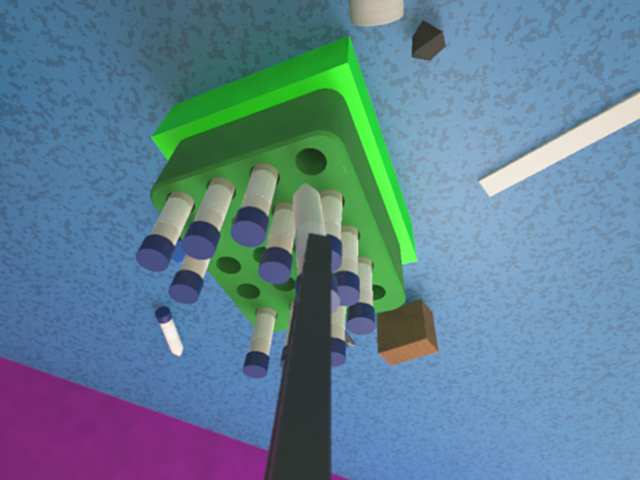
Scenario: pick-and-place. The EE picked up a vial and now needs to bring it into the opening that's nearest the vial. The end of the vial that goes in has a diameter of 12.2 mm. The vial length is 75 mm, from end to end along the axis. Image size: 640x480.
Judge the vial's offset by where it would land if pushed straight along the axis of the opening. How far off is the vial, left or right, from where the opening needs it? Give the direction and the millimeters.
1 mm left

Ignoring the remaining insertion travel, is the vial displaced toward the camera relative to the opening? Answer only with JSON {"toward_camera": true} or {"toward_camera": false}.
{"toward_camera": false}

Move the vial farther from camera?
No

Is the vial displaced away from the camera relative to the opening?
Yes

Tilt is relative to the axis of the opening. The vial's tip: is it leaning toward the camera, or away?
away

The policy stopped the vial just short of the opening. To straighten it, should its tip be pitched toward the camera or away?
Its tip should be pitched toward the camera.

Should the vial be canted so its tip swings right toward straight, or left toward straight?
Right

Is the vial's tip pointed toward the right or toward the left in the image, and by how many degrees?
Toward the left, 8°

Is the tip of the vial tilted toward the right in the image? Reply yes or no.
no
